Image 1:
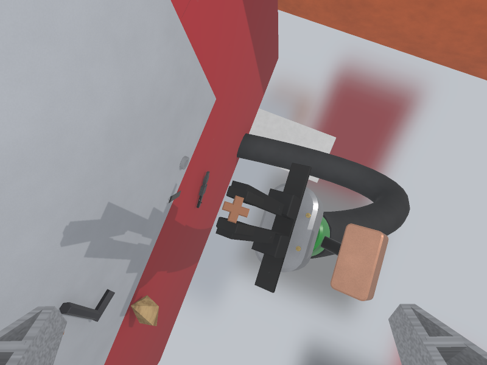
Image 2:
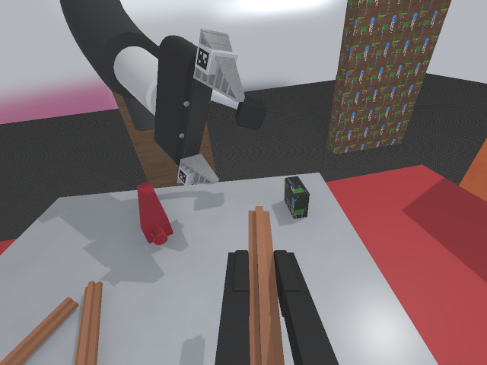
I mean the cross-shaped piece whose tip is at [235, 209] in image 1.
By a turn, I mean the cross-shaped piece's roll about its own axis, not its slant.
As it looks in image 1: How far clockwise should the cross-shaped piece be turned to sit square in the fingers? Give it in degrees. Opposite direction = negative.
0

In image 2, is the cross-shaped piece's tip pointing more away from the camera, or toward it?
away
